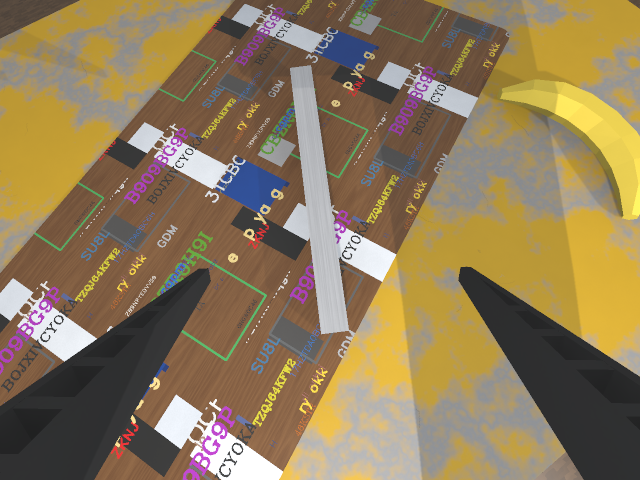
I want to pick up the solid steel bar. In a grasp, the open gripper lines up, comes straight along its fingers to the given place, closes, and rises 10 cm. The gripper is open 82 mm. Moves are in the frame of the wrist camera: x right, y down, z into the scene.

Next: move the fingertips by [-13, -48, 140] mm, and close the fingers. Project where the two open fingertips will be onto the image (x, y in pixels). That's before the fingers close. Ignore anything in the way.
[256, 193] and [360, 192]

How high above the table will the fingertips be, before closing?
21 mm

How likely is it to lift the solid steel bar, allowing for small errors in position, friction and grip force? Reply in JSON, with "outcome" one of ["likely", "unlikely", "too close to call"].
{"outcome": "too close to call"}
